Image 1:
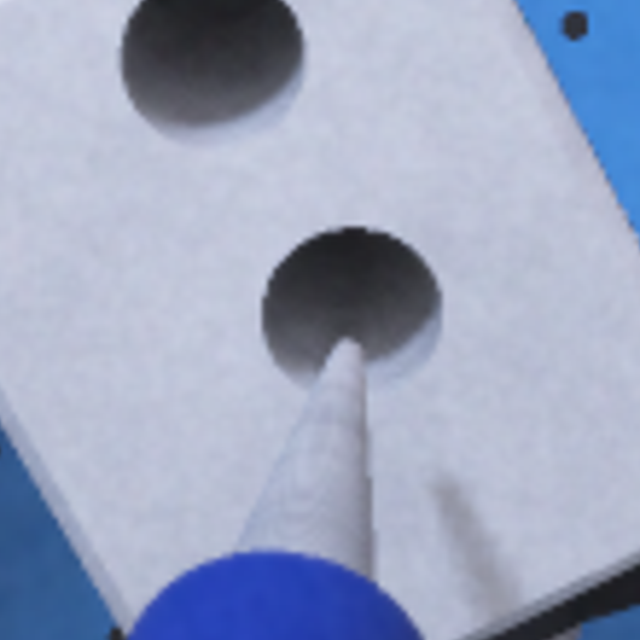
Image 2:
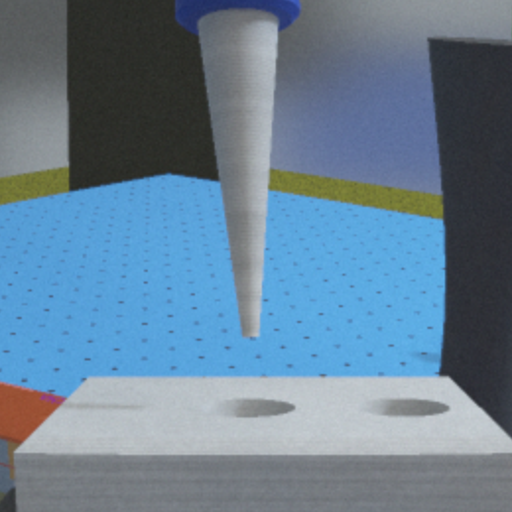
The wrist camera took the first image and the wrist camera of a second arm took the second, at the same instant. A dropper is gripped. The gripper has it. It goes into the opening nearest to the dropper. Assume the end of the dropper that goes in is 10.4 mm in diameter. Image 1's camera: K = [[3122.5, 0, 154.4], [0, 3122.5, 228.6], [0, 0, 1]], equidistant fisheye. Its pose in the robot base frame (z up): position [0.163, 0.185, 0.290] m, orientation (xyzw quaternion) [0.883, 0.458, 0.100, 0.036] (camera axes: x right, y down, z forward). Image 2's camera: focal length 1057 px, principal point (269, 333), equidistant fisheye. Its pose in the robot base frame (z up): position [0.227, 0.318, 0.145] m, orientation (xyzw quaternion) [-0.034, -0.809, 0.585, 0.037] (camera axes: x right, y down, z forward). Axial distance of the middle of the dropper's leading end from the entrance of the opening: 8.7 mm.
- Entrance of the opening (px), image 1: (352, 315)
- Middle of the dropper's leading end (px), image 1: (347, 356)
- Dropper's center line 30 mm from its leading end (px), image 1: (300, 584)
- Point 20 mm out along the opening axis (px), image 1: (367, 414)
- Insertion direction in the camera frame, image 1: [0.02, -0.26, 0.96]
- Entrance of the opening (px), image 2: (247, 407)
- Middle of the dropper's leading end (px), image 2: (250, 336)
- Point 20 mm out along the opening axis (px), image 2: (247, 245)
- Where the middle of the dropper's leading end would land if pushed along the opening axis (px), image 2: (250, 406)
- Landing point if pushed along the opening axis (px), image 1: (341, 315)
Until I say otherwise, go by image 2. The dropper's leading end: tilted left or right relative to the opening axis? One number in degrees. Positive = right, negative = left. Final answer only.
2
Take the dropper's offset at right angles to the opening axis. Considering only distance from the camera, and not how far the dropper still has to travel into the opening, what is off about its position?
It is too far from the camera
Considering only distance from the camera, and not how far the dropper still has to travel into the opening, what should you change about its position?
Move it closer to the camera
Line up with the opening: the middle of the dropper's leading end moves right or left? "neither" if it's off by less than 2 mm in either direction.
neither
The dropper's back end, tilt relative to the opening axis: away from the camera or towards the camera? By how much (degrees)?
Away, 9°
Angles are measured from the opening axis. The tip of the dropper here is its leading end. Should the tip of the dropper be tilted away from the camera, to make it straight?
Yes
